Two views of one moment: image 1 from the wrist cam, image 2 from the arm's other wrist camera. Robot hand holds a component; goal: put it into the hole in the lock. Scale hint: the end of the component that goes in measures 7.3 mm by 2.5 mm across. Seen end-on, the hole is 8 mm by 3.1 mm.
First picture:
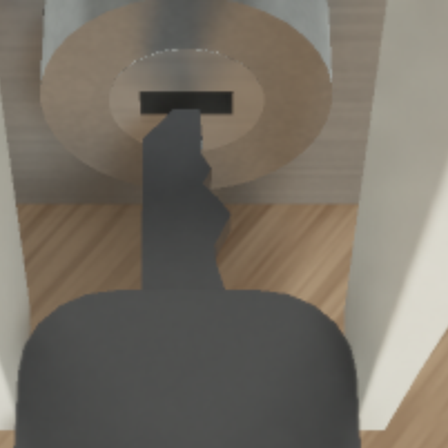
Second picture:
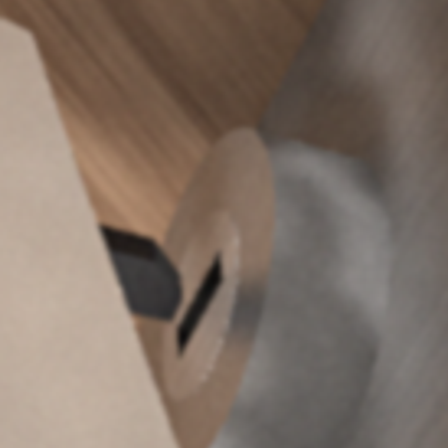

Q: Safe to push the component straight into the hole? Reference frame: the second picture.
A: Yes. It's lined up and straight, so guide it straight in.
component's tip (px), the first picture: (186, 118)
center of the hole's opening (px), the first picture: (186, 102)
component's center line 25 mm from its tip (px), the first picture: (187, 377)
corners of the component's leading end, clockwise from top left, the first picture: (173, 109), (199, 109), (199, 128), (173, 128)
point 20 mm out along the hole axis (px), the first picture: (186, 303)
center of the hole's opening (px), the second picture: (199, 304)
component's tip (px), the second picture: (176, 298)
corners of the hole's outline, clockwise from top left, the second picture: (220, 248), (224, 280), (179, 360), (176, 328)
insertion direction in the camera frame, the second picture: [0.95, 0.27, 0.15]
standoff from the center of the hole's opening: 1.7 mm
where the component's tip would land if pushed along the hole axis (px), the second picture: (199, 305)
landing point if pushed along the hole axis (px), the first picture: (186, 102)
